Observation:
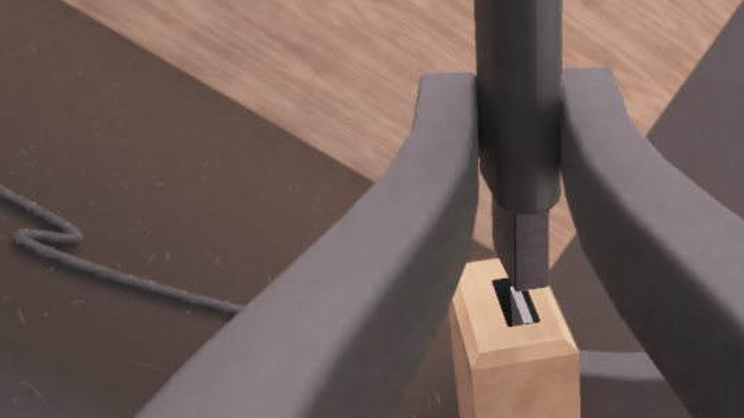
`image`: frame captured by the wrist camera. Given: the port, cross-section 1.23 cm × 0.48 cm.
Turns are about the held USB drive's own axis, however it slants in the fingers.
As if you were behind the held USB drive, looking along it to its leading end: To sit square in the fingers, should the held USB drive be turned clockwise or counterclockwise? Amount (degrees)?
14 degrees clockwise
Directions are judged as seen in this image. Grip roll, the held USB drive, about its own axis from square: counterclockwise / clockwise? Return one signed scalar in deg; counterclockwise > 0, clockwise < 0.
14
